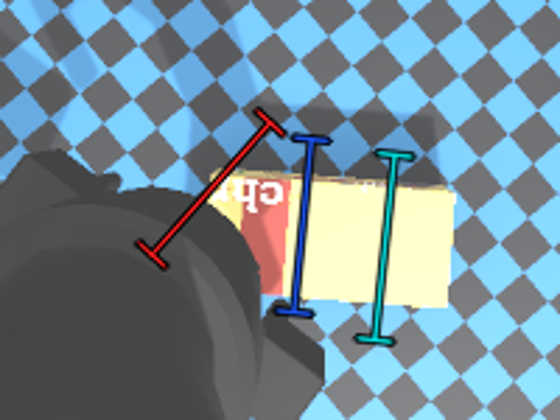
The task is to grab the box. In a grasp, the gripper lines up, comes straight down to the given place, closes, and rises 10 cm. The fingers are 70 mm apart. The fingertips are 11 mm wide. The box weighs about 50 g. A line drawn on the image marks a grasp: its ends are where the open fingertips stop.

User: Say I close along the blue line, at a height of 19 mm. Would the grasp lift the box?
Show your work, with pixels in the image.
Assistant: Open fingertips: (293, 312) and (311, 139)
Way in: clear.
The fingers overlap it by 29 mm from their tips.
Width at the pads: 43 mm
Once gripped, the pads press on it head-on.
Weight: about 50 g
Center of mass: (328, 234), 11 mm horizontally from the middle of where it's gripped
The pads can hold that.
Answer: Yes
